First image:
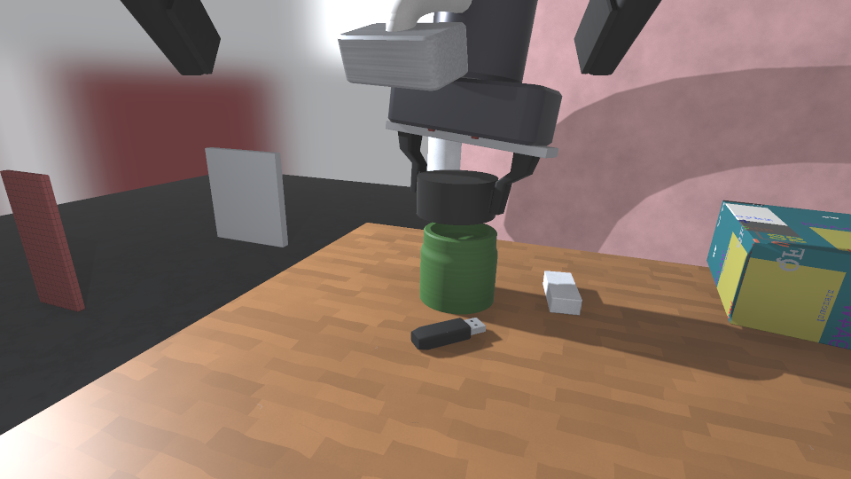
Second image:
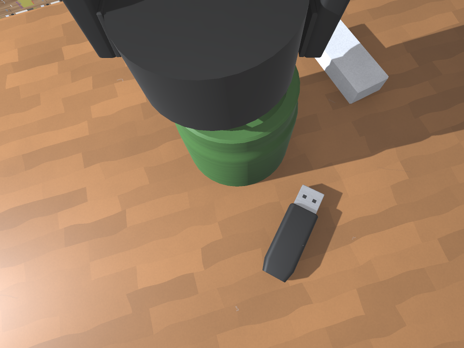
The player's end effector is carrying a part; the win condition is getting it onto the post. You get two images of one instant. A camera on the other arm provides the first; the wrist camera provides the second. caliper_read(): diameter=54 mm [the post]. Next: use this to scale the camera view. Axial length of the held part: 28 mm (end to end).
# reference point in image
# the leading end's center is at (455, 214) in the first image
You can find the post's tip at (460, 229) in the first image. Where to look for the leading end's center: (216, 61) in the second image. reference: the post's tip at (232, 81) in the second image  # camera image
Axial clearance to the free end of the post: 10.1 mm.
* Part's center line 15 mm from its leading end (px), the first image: (456, 194)
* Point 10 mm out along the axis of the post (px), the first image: (461, 216)
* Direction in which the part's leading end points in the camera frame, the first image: [-0.02, 0.95, 0.32]
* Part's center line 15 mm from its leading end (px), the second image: (210, 29)
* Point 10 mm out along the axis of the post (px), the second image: (231, 64)
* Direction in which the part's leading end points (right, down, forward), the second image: [0.07, 0.32, 0.94]
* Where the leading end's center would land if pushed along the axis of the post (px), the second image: (218, 78)
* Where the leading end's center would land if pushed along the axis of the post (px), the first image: (455, 227)
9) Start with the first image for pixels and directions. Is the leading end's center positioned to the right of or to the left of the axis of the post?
Left
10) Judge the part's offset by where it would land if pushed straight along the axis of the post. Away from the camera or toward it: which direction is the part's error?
Away from the camera.
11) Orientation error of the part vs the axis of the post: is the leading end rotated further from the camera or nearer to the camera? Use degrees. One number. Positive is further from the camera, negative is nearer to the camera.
0
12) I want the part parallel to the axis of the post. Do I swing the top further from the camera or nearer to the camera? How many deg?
0 deg
